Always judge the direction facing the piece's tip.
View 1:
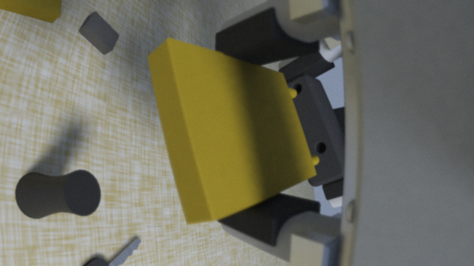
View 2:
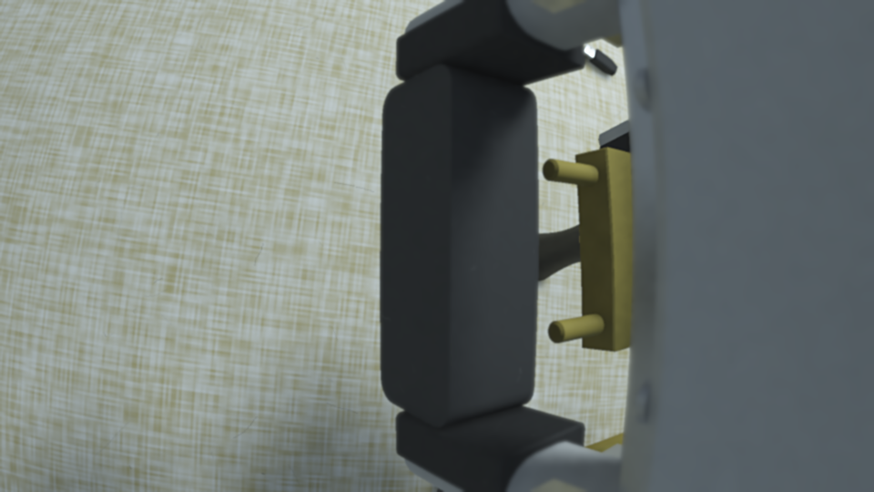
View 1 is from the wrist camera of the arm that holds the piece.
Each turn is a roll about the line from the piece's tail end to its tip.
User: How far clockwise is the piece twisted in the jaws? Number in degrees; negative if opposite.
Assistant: 19
